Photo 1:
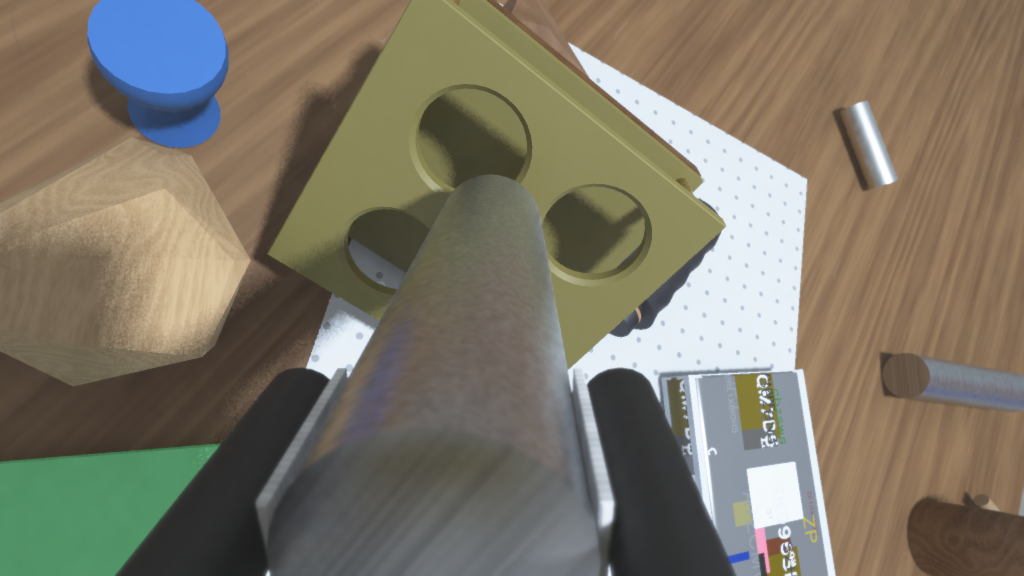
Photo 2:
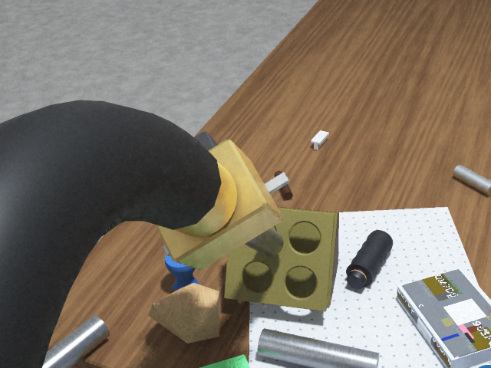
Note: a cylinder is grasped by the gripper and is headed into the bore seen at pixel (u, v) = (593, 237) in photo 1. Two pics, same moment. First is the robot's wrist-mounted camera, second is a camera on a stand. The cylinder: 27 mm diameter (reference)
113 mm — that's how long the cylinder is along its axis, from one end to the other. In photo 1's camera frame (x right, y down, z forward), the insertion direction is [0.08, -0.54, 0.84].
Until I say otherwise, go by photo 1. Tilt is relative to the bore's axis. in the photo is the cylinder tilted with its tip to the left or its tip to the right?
left
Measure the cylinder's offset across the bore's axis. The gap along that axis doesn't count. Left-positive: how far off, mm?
29.6 mm
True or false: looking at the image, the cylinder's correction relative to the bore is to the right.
True
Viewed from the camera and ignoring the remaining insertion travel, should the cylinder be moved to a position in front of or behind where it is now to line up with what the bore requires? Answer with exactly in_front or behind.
behind
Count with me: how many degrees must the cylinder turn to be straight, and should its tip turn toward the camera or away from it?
13 degrees, toward the camera.
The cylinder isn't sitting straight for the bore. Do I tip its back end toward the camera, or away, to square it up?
Away
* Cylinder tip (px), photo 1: [491, 224]
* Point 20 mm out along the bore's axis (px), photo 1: [595, 271]
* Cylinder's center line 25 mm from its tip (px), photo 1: [486, 251]
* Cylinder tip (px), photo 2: [270, 243]
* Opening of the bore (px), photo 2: [304, 238]
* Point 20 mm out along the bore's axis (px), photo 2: [301, 239]
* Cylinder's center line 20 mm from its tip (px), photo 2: [265, 240]
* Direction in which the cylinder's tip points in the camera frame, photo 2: [0.28, 0.24, 0.93]
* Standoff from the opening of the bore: 18.5 mm
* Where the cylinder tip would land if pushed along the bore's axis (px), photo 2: [273, 242]
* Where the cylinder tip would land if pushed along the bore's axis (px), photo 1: [498, 196]
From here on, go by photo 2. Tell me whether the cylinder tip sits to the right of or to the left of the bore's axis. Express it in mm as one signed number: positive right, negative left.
-31.4
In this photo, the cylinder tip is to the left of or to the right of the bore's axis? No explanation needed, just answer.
Left
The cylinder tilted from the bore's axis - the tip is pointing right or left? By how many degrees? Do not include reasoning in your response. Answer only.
3 degrees right
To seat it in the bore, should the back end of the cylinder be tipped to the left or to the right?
right
